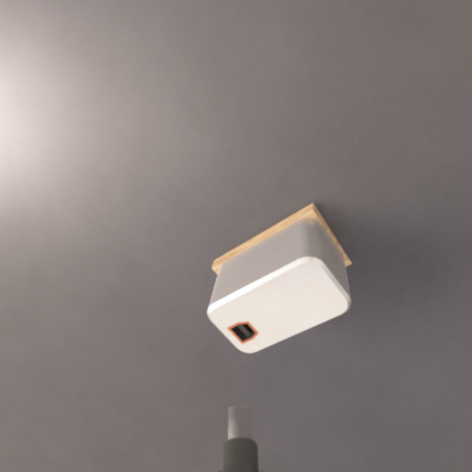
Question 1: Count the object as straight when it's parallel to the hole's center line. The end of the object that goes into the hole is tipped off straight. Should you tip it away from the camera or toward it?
away

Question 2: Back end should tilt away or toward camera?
toward

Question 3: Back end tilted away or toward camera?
away

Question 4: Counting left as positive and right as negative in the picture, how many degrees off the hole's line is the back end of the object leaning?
-8°

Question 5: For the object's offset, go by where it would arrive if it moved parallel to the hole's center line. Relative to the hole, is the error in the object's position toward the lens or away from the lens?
Toward the lens

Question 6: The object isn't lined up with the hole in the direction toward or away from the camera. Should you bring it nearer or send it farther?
Farther

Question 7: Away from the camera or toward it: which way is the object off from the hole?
toward

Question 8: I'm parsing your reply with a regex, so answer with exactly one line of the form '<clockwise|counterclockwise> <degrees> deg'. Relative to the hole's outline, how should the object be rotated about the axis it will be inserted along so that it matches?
counterclockwise 38 deg

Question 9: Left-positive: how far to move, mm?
3 mm
